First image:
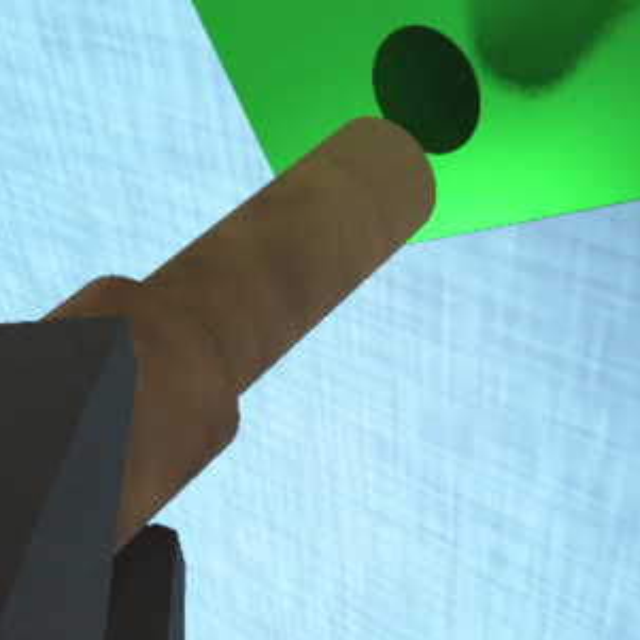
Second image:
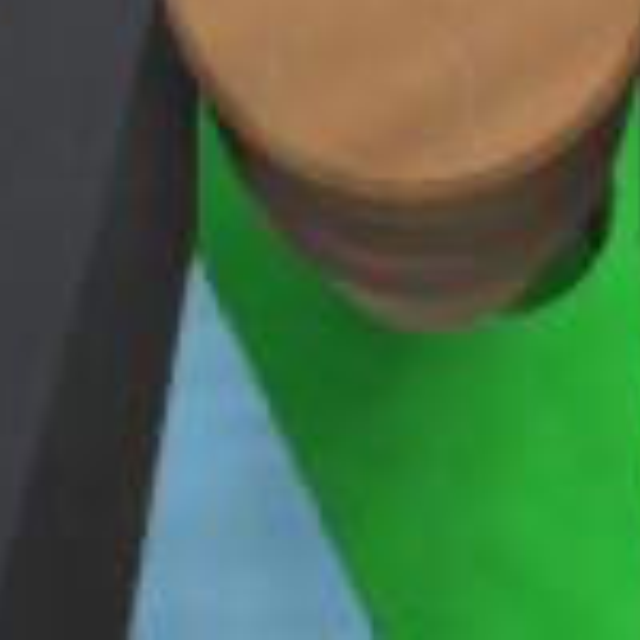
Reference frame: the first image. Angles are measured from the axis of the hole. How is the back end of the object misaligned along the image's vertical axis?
Tilted down
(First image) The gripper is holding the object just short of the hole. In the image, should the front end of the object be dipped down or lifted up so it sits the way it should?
down
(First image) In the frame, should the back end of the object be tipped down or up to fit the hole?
up
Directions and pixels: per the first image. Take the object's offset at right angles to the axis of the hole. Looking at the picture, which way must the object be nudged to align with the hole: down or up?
Up
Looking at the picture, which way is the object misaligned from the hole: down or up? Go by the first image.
Down
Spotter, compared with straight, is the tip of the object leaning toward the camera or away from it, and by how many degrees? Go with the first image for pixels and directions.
Away from the camera, 1.9°
